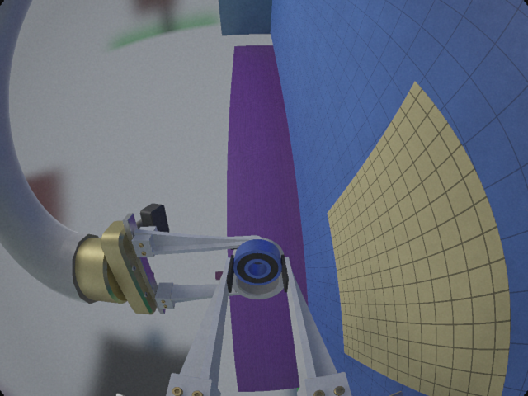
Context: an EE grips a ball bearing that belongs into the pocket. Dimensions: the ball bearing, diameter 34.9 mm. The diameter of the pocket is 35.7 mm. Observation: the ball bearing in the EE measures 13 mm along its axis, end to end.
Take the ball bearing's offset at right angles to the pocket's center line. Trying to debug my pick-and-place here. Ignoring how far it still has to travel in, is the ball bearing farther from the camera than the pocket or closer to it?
Closer

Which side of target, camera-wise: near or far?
Near.

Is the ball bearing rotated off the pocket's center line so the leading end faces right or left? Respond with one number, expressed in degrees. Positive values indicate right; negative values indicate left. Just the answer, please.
1

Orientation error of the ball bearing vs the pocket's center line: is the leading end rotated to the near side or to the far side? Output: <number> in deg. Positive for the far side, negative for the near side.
-1
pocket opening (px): (258, 282)
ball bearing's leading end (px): (257, 257)
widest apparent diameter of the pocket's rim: 42 px
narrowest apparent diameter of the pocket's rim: 29 px
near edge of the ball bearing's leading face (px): (257, 239)
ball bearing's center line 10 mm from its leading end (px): (257, 266)
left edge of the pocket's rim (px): (237, 281)
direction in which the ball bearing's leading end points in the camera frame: [-0.01, -0.38, 0.93]
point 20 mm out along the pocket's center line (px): (258, 299)
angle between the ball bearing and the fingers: 1 deg
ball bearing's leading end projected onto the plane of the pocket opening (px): (257, 255)
